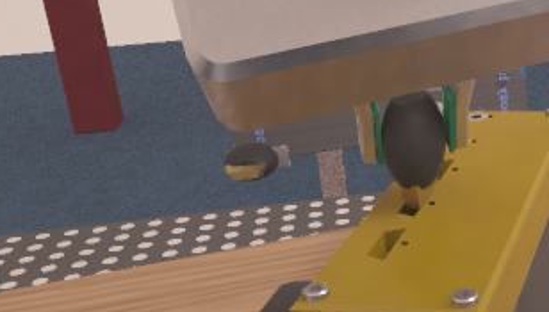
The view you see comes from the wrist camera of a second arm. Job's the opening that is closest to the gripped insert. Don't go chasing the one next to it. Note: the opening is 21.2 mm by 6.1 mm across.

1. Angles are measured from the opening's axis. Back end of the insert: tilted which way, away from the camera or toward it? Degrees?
Toward the camera, 4°
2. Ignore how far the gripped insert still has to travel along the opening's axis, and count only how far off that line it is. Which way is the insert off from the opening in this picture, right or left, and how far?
Right, 2.2 mm
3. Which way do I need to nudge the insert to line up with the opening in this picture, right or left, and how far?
Left, 2.2 mm
